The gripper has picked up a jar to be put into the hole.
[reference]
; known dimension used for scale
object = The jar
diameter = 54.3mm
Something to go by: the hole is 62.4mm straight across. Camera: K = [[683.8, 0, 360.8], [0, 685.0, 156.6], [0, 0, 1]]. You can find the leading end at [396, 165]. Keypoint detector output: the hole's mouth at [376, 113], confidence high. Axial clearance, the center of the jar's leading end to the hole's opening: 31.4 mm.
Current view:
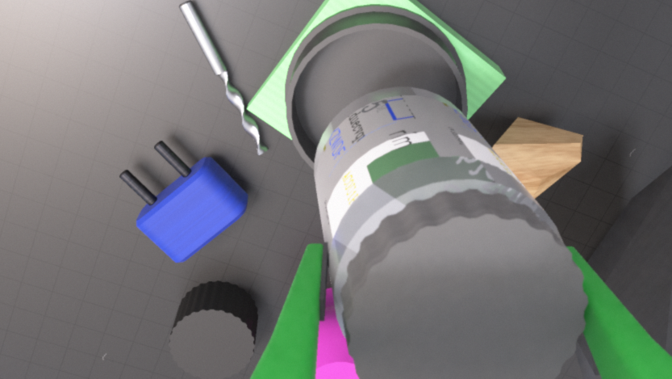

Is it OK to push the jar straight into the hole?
Not yet. Tilt the jar's back end 7.1° left and 3.5° to the far side, pivoting on its leading end. Move the jar 5.0 mm left and 6.1 mm to the near side. Then push it straight in.
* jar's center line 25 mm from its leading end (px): [411, 197]
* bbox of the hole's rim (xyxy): [291, 29, 461, 188]
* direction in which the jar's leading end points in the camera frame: [-0.12, -0.37, 0.92]
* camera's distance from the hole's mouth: 25.0 cm
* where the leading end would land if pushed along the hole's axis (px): [391, 126]
